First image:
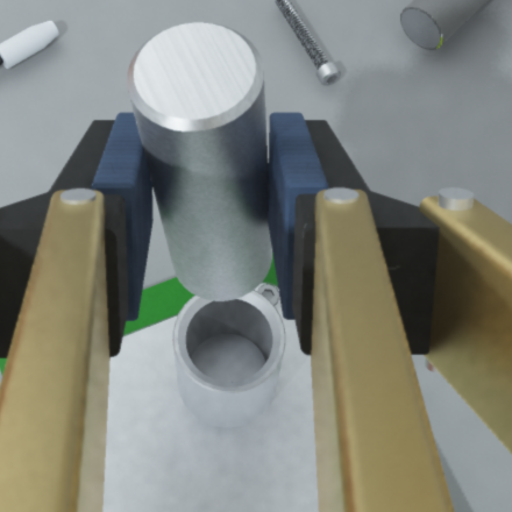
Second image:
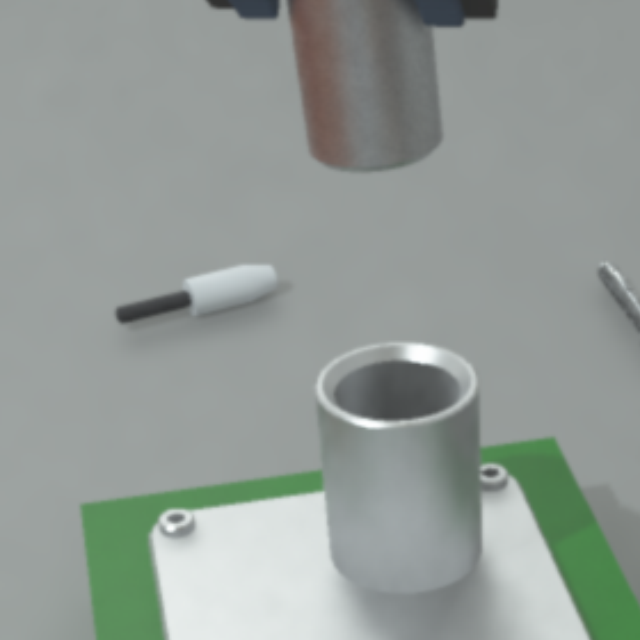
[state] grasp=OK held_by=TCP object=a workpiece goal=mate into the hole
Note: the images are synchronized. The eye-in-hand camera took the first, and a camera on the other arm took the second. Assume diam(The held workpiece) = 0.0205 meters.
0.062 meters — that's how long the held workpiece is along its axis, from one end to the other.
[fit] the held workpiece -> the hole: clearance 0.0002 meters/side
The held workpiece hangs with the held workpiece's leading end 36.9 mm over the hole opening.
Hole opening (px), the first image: (229, 336)
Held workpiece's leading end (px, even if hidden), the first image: (222, 257)
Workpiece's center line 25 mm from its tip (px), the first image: (213, 195)
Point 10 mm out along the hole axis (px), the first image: (230, 322)
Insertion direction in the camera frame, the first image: [-0.03, 0.48, 0.88]
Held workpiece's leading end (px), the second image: (376, 150)
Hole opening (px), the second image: (396, 382)
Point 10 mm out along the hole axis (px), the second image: (393, 326)
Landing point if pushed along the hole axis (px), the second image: (389, 368)
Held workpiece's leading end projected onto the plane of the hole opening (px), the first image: (220, 319)

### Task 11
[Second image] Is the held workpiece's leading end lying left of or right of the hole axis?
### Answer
Left

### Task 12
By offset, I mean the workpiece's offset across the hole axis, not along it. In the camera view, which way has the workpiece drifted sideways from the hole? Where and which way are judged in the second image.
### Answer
To the left

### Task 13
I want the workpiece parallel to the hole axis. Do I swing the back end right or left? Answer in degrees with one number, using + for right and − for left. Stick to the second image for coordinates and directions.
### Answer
+4

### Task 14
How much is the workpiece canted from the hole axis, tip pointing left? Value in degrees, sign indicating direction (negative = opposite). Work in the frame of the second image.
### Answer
-4

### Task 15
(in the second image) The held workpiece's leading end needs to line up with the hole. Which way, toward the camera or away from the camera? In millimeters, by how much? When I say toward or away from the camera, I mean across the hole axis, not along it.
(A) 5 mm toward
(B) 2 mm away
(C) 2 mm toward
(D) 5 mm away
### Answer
A

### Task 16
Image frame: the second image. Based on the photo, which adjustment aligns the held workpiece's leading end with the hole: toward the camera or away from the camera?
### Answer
Toward

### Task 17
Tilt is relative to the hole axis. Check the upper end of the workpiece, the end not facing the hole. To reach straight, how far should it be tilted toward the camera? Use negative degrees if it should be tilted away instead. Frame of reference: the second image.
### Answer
4°

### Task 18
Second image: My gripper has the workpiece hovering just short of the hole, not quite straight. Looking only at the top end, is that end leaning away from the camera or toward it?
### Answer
Away from the camera.
